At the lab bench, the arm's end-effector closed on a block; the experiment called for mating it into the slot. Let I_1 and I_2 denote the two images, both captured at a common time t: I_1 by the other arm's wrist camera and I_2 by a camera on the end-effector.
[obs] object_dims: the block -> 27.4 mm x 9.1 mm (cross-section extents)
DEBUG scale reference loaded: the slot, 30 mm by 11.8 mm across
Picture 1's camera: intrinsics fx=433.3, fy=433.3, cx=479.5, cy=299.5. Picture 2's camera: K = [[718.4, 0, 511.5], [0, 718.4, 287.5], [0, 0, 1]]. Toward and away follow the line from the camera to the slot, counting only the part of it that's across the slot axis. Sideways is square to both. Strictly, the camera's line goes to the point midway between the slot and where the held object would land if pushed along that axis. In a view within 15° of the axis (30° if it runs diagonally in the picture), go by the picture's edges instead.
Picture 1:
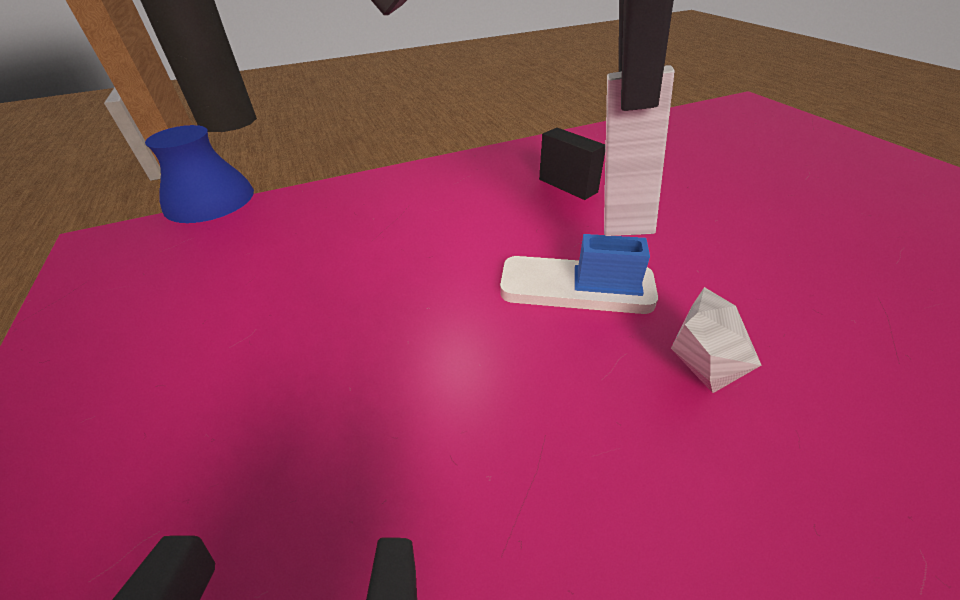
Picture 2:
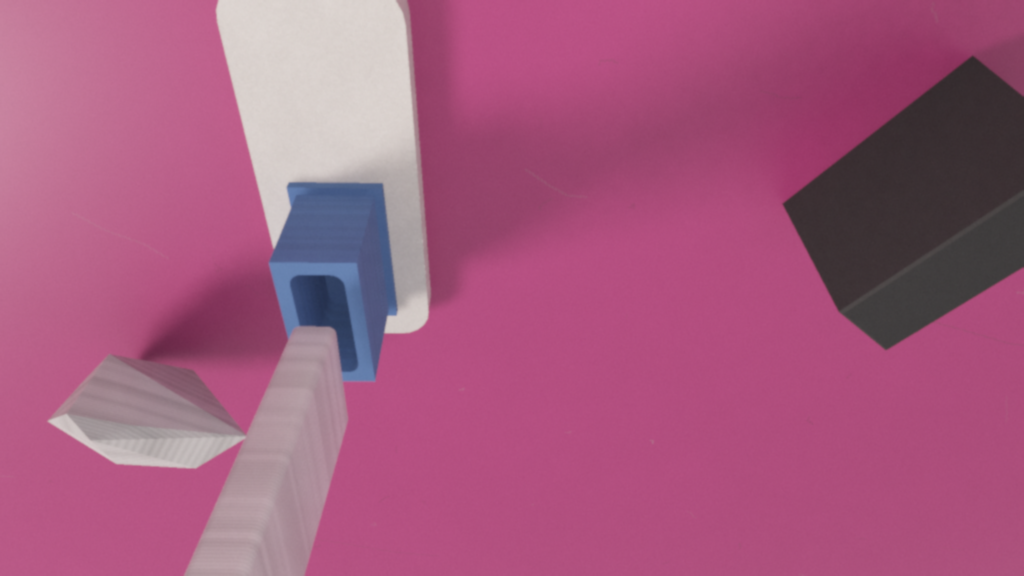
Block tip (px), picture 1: (629, 230)
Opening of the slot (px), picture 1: (615, 244)
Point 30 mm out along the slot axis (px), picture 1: (625, 198)
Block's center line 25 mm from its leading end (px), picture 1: (631, 191)
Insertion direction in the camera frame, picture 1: [0.03, 0.73, 0.68]
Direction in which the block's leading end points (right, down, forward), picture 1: [0.17, 0.73, 0.66]
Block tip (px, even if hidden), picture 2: (321, 376)
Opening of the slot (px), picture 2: (325, 326)
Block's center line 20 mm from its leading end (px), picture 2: (299, 440)
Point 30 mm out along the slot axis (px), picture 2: (295, 432)
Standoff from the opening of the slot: 9.9 mm
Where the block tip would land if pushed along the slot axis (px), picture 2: (330, 344)
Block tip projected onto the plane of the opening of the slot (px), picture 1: (625, 245)
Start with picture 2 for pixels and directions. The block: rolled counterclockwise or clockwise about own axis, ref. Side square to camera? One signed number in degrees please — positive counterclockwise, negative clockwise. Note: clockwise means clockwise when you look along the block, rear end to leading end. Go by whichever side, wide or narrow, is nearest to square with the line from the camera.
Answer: 22
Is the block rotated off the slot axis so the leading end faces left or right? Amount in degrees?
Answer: 3° right
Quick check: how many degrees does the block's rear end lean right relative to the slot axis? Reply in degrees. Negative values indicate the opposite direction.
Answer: -3
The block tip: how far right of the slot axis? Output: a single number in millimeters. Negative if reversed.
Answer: 2.0
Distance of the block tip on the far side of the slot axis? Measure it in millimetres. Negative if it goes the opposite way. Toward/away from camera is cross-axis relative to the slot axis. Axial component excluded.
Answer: 5.3
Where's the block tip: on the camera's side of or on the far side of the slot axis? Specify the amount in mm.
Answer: 5.3 mm to the far side
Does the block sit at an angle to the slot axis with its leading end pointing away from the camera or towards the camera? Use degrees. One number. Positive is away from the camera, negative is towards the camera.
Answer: 8
